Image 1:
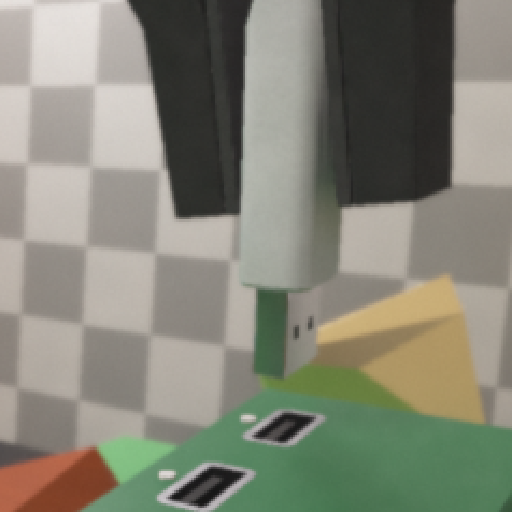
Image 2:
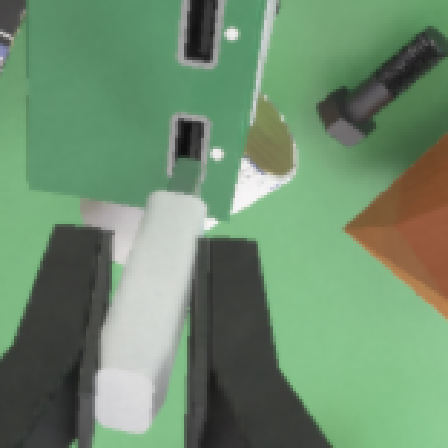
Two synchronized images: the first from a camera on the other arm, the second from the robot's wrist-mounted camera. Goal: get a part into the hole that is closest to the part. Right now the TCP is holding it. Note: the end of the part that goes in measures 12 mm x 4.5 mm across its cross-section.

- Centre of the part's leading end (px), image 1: (285,365)
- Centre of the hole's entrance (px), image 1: (284,427)
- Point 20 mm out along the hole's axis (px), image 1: (291,282)
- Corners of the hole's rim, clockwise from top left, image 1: (249,437), (284,411), (318,417), (285,444)
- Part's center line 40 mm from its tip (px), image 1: (298,62)
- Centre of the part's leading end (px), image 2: (187,186)
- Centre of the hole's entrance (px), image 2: (188,148)
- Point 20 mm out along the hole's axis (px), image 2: (168,214)
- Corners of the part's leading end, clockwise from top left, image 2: (177,156), (203,160), (196,216), (172,212)
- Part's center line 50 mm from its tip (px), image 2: (124,397)
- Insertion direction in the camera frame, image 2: [0.18, -0.56, 0.81]
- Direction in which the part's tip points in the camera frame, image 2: [0.18, -0.55, 0.82]
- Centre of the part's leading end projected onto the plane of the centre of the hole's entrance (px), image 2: (194,162)
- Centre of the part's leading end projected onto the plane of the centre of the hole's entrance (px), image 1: (283,419)
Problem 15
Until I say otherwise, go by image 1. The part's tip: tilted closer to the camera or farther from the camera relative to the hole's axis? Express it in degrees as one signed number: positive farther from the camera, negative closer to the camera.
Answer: 1
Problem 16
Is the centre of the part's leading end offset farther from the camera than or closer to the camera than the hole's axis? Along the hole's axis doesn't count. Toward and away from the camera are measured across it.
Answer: Farther
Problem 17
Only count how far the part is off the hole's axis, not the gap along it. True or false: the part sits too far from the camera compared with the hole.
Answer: True
